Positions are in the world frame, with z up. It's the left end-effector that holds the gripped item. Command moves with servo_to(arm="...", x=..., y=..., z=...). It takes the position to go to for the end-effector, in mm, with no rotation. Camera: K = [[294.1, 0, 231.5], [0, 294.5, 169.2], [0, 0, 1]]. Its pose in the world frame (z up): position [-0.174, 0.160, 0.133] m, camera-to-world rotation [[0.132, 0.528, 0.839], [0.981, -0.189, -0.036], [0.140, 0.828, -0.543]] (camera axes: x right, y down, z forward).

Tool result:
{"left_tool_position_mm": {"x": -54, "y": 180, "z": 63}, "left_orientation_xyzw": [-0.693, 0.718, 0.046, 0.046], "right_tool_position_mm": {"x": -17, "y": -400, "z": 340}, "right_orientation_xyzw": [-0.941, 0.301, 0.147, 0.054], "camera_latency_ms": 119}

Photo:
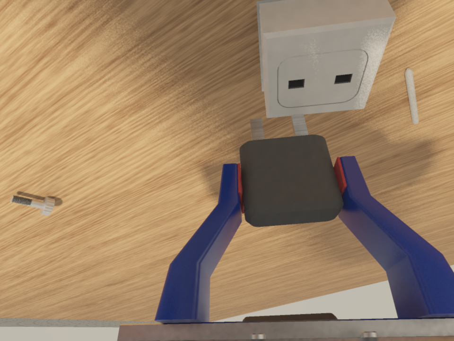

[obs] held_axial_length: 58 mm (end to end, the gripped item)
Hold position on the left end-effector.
servo_to(arm="left", x=-54, y=180, z=63)
